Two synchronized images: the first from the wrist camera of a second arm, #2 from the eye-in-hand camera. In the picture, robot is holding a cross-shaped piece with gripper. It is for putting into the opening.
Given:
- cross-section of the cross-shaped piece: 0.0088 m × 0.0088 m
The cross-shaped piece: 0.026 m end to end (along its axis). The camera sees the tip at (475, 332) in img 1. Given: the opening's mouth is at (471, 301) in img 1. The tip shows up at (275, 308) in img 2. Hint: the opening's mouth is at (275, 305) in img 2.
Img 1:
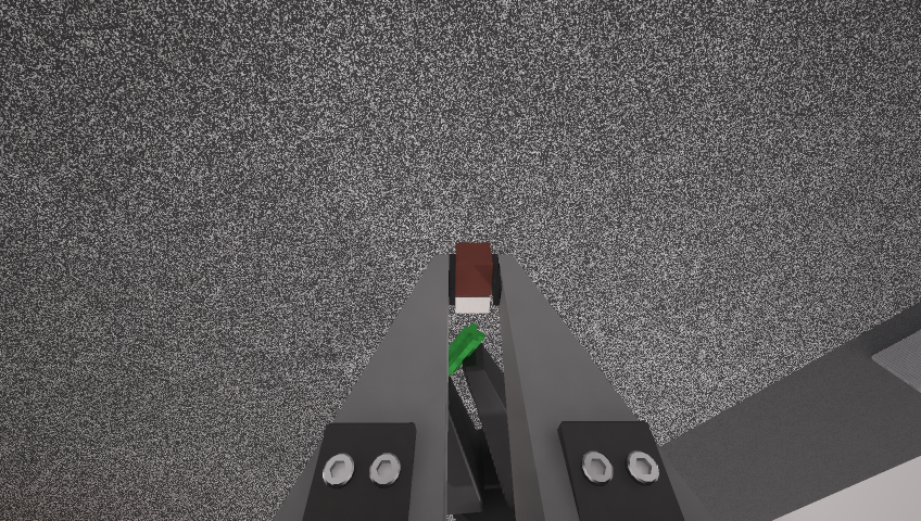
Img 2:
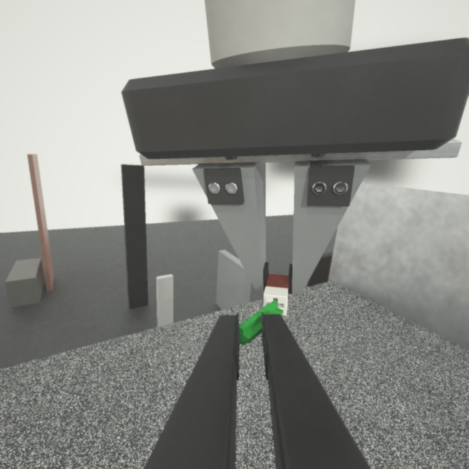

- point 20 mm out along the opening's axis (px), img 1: (470, 336)
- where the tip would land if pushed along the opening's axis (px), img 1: (476, 313)
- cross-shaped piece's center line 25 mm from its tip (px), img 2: (242, 335)
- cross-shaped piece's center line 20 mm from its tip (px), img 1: (451, 361)
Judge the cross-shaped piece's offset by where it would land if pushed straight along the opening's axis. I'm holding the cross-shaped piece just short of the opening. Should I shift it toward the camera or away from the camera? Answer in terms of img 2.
I should shift it away from the camera.
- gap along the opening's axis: 11 mm
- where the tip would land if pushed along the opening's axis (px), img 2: (277, 296)
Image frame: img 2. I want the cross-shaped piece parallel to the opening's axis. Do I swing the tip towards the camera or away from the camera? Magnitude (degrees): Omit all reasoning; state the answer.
away, 3°
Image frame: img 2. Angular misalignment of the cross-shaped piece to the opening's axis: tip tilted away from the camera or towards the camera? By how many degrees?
towards, 3°
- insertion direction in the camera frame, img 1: [0.01, -0.79, -0.61]
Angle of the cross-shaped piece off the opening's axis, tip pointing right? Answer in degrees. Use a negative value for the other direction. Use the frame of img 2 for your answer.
28
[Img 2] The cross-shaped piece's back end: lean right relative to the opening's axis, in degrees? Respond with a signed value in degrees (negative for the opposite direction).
-28
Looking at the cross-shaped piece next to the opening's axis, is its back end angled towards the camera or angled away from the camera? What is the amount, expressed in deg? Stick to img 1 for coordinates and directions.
towards, 4°
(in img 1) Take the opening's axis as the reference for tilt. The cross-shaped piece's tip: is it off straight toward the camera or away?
Away, by 4°.
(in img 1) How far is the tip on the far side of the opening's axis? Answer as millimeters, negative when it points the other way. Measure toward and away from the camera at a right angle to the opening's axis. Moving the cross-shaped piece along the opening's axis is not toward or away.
-6
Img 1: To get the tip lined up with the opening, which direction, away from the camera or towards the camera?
away
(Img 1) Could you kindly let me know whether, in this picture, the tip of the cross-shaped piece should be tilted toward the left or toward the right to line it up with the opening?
The tip should be tilted toward the left.
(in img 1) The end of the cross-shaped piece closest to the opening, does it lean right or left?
It leans right.
